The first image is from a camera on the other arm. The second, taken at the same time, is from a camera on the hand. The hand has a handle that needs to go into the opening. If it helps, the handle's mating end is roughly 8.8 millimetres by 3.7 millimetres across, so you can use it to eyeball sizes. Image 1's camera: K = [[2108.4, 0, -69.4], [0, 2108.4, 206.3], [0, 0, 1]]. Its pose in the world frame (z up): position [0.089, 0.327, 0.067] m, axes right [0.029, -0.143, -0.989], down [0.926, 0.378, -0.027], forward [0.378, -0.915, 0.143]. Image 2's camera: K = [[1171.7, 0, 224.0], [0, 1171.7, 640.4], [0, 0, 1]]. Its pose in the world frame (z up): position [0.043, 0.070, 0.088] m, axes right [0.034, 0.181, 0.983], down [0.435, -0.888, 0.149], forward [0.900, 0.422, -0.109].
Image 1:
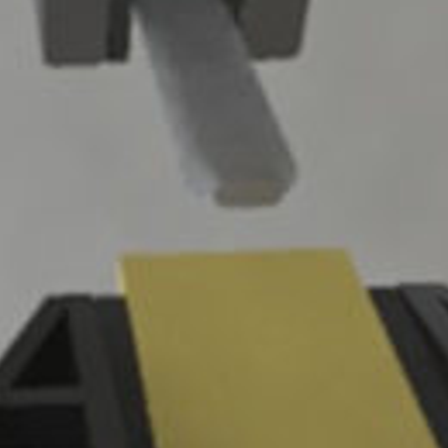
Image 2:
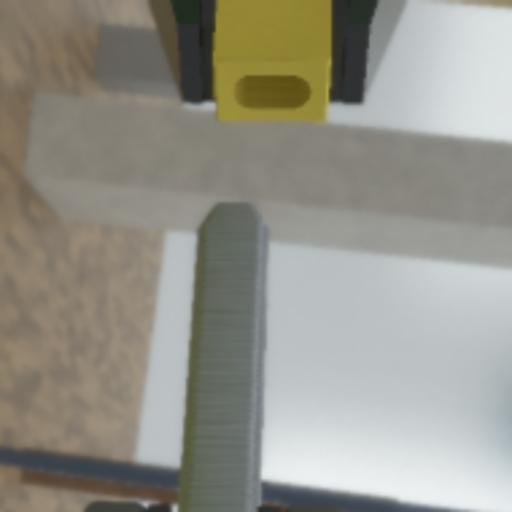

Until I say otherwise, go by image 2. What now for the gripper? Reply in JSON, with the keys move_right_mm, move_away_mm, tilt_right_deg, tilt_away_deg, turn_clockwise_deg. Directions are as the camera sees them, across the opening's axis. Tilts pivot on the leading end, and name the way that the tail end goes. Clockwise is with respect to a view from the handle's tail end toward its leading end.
{"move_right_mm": 4.0, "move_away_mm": 0.1, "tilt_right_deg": 0, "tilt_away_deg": 0, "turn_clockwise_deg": 0}
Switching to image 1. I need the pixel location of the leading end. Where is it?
(248, 194)
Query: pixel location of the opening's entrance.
(230, 315)
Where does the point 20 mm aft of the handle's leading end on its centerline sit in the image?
(216, 106)
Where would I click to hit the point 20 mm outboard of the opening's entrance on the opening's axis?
(196, 202)
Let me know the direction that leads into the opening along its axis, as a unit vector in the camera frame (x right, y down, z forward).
[0.00, 0.38, -0.93]
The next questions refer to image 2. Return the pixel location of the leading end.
(234, 208)
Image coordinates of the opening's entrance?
(271, 92)
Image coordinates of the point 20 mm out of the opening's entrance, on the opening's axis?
(267, 206)
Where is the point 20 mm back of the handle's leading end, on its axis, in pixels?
(227, 337)
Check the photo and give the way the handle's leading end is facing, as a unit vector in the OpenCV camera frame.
[0.04, -0.90, 0.43]
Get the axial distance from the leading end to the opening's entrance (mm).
21
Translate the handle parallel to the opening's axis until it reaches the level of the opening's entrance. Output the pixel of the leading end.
(240, 90)
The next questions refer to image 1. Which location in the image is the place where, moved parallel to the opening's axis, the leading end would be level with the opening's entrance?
(290, 310)
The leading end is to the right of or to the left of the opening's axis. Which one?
right
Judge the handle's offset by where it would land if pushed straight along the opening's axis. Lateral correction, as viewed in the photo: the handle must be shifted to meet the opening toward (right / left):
Left
